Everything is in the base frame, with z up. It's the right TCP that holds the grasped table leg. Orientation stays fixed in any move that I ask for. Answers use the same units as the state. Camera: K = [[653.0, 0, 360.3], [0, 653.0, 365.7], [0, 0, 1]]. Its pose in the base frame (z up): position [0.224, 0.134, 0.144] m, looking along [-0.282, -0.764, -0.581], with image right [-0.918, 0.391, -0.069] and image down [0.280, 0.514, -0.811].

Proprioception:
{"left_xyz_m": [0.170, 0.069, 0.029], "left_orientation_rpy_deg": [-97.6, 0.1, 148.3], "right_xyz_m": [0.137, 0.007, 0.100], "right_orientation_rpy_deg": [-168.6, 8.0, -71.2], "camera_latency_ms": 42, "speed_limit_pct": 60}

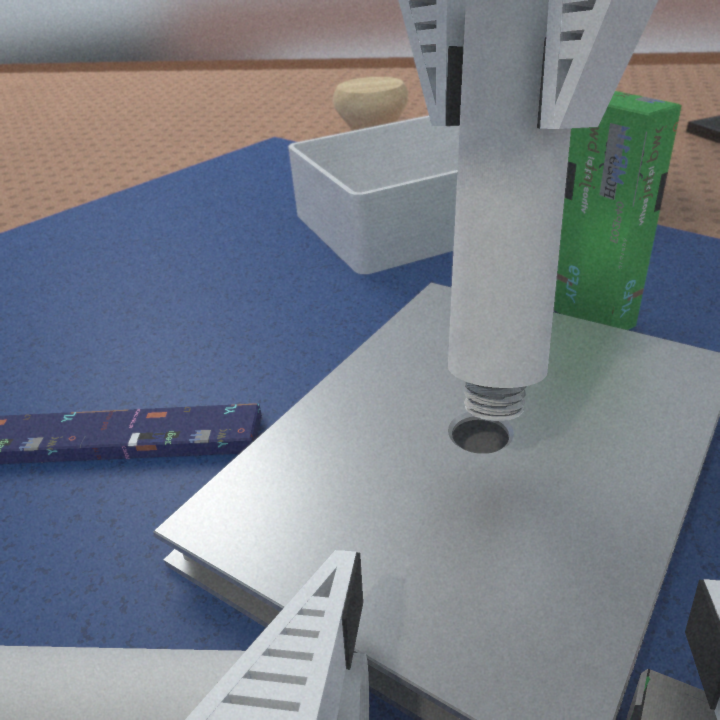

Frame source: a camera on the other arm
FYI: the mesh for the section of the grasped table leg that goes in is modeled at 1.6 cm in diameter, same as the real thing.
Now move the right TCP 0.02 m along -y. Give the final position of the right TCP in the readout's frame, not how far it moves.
[0.137, -0.013, 0.100]
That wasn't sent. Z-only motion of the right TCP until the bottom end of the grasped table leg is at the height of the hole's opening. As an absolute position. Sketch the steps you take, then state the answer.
Now at [0.137, 0.007, 0.100]
Move by [0.000, 0.000, -0.017]
x: 0.137 + 0.000 = 0.137
y: 0.007 + 0.000 = 0.007
z: 0.100 - 0.017 = 0.083
=> [0.137, 0.007, 0.083]
